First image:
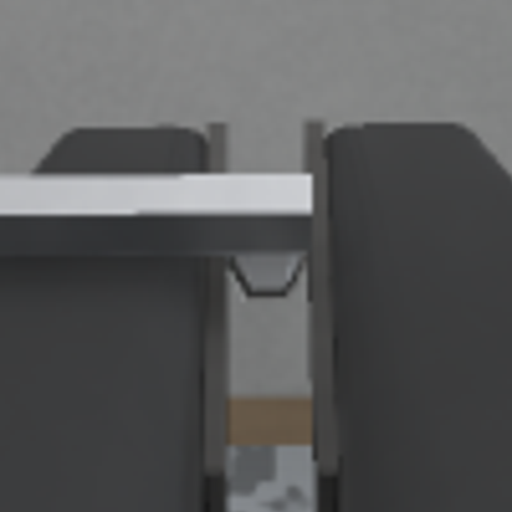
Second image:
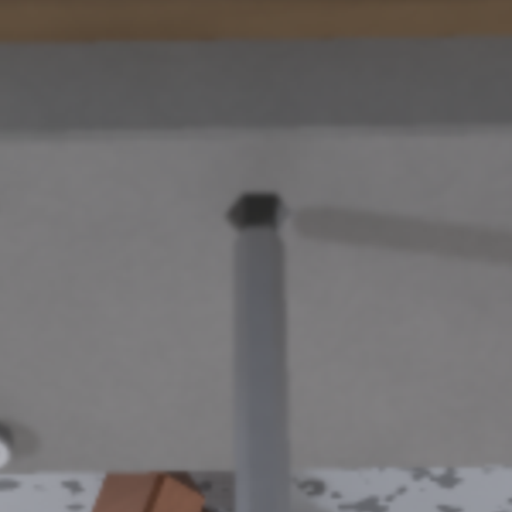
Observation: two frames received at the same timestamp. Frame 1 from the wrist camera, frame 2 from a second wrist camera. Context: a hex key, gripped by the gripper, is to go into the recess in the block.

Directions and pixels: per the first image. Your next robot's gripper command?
It's lined up and straight, so slide it straight in.
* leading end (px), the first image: (267, 263)
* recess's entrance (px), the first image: (265, 263)
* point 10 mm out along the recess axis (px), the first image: (265, 255)
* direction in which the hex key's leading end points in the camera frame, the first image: [0.06, 0.11, 0.99]
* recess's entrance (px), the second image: (260, 215)
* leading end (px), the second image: (258, 240)
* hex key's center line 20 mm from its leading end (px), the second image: (262, 487)
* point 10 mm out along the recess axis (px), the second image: (262, 333)
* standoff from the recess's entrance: 2.3 mm
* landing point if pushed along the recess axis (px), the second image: (258, 214)
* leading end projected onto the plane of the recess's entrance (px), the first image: (267, 265)
